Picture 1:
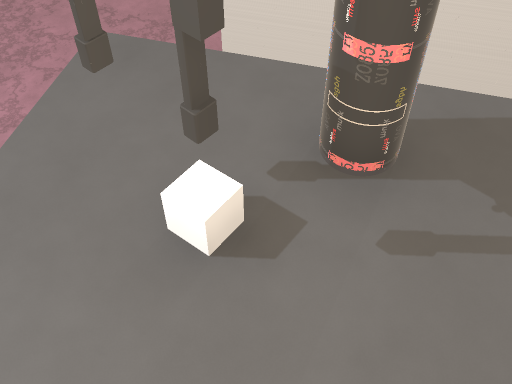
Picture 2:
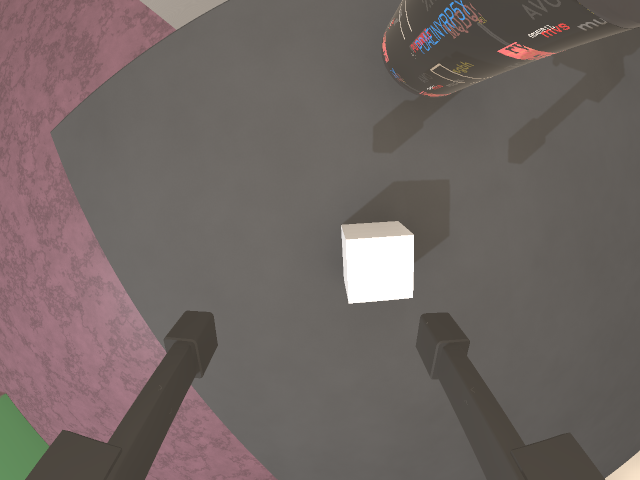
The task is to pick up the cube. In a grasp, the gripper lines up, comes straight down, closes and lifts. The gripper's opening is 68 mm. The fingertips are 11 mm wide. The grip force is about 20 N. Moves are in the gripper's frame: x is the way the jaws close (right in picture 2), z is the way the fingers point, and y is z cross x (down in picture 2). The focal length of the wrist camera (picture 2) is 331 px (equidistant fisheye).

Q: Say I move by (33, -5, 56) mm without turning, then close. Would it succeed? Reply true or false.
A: true
